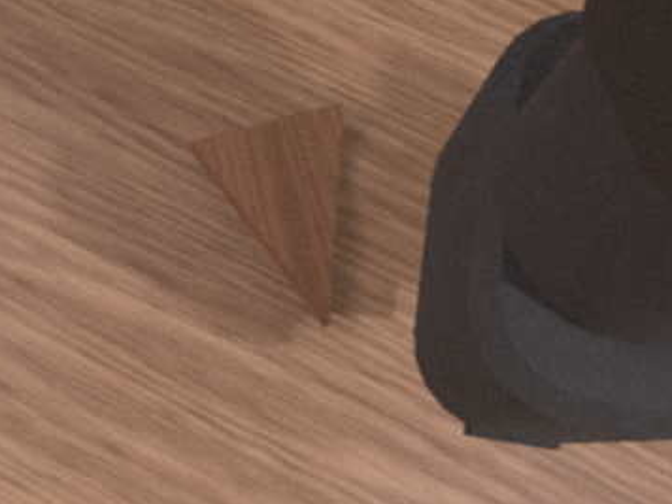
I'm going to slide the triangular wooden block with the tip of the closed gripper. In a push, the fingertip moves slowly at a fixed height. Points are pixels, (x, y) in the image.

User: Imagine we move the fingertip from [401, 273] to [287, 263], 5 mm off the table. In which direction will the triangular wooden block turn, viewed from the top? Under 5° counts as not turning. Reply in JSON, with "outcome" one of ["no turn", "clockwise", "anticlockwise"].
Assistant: {"outcome": "clockwise"}

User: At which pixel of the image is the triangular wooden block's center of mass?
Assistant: [286, 191]

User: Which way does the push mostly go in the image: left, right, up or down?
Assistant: left
